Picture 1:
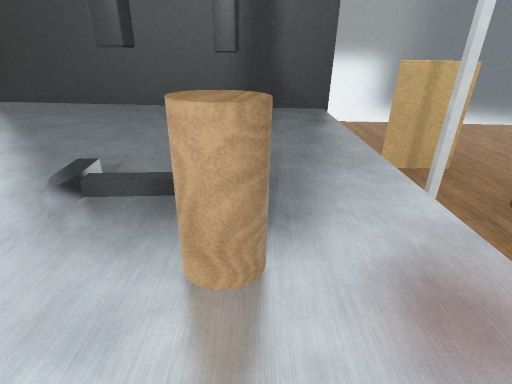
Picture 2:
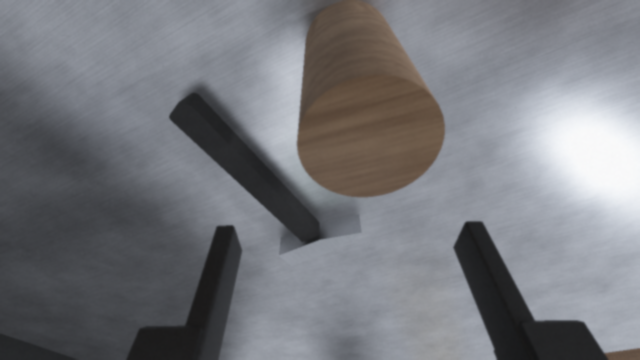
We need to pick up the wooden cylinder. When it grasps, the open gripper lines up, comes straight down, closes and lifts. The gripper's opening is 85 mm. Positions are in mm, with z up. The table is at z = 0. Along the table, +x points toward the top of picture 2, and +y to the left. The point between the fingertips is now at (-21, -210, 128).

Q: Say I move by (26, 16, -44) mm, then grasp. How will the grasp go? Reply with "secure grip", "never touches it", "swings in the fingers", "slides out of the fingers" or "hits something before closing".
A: hits something before closing

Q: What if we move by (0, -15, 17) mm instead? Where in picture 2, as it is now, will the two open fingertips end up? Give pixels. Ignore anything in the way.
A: (273, 275) and (517, 271)

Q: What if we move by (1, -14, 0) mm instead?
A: (275, 235) and (495, 231)

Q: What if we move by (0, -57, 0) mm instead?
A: (384, 236) and (603, 232)

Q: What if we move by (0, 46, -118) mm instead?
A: (205, 97) and (329, 94)
